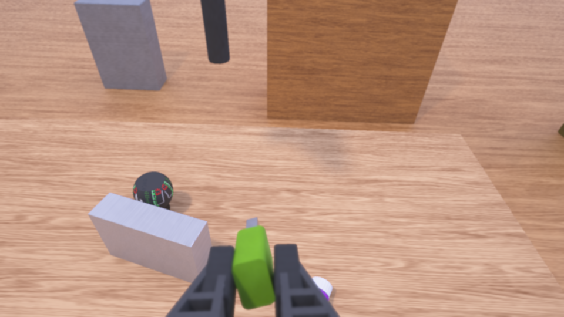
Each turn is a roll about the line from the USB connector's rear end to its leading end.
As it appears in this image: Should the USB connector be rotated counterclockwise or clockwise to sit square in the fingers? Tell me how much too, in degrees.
clockwise, 12.5°
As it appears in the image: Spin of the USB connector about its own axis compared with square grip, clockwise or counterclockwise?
counterclockwise
